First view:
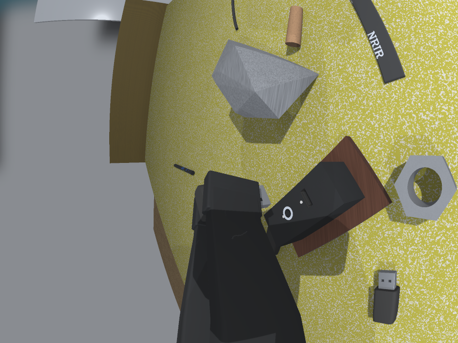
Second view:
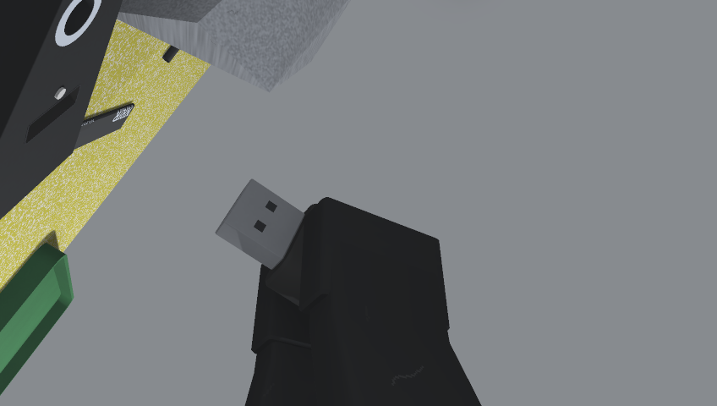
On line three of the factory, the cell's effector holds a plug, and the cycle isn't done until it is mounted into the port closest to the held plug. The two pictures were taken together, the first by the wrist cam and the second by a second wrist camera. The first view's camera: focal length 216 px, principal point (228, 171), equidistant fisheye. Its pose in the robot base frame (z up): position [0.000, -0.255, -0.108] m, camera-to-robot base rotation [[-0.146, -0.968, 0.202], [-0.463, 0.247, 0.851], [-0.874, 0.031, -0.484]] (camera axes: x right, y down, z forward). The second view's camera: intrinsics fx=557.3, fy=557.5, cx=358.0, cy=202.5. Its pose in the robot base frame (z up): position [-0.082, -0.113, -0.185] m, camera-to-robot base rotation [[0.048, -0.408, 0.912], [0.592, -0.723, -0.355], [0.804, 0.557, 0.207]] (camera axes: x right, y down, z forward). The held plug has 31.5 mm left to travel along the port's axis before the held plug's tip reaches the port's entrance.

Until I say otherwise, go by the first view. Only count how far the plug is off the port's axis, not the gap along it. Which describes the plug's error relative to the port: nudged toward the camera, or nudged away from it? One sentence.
It's nudged away from the camera.
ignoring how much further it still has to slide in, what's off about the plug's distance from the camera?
it's too far
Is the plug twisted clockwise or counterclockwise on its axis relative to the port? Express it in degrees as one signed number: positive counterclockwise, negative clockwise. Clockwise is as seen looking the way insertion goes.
-1
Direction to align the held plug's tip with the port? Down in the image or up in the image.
down
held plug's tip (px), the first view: (265, 196)
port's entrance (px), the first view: (306, 198)
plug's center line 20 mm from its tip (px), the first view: (233, 199)
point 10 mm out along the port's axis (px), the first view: (295, 199)
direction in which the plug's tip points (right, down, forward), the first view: [0.87, -0.03, 0.48]
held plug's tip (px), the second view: (233, 204)
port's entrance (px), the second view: (53, 113)
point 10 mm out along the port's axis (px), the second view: (109, 149)
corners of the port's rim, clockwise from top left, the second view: (29, 125), (80, 84), (74, 103), (24, 144)
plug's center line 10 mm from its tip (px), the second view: (280, 235)
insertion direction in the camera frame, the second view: [-0.80, -0.56, -0.21]
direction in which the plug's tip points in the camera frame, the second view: [-0.80, -0.56, -0.21]
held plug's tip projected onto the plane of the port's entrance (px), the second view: (72, 99)
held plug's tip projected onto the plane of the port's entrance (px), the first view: (303, 191)
